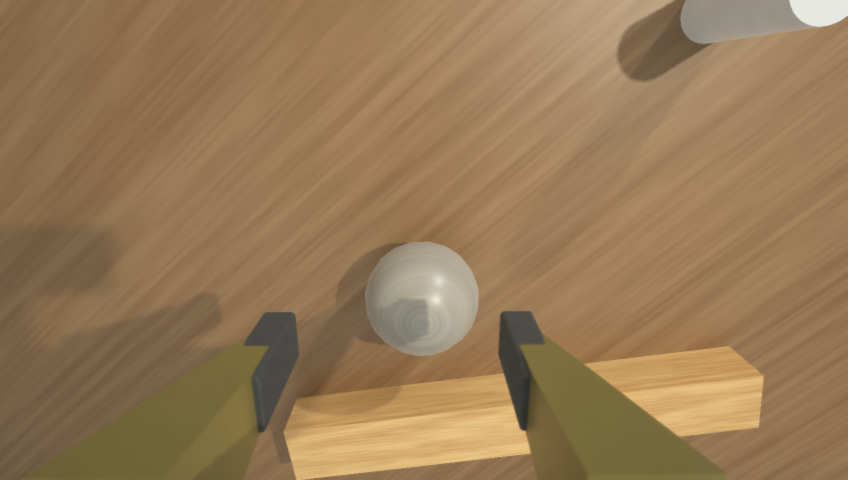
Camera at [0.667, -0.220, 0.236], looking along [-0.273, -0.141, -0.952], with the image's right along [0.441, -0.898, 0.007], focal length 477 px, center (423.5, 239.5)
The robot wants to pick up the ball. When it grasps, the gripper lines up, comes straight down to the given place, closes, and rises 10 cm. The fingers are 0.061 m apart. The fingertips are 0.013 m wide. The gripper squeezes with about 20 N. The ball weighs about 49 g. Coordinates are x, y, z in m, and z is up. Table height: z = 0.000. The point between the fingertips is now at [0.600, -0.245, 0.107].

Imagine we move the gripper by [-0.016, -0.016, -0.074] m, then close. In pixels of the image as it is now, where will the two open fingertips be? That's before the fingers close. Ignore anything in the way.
[356, 296] and [487, 295]

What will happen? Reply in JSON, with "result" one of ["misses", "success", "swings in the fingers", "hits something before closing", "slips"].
{"result": "success"}
